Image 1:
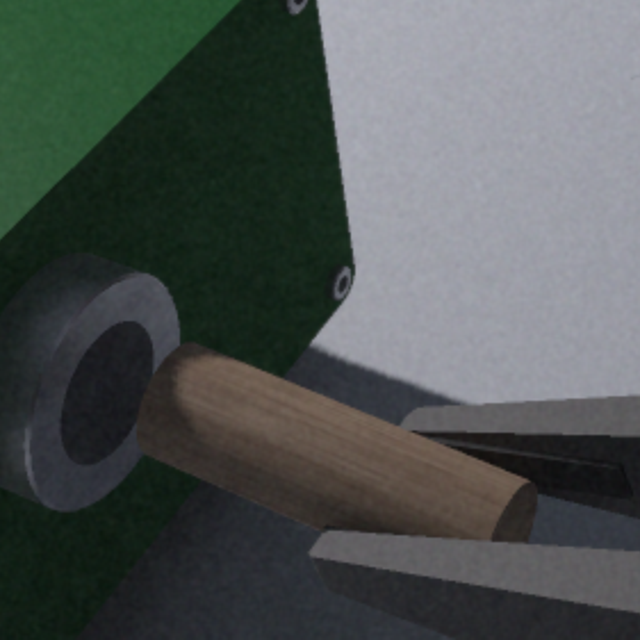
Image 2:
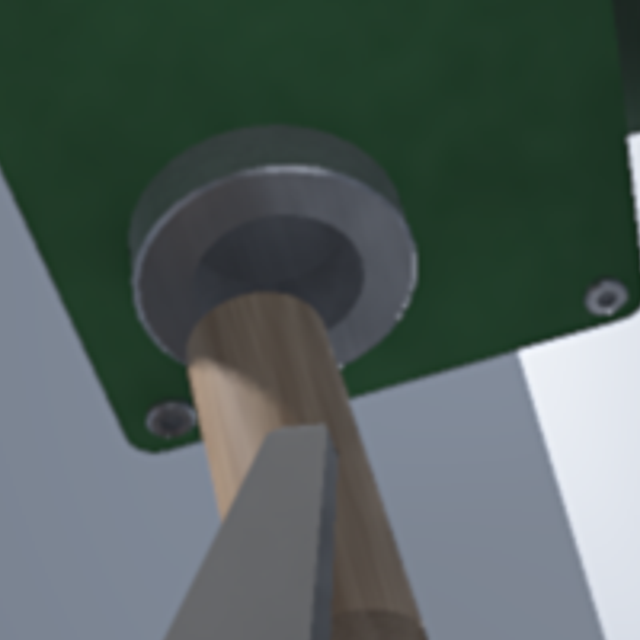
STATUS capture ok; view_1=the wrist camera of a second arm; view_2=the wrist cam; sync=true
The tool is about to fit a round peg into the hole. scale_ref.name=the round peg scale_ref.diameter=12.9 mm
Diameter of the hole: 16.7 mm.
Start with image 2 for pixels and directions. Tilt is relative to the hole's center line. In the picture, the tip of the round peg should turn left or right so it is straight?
right
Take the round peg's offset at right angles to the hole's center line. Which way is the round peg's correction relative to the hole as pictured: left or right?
Right
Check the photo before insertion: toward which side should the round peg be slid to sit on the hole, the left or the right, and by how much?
The right, 3.2 mm
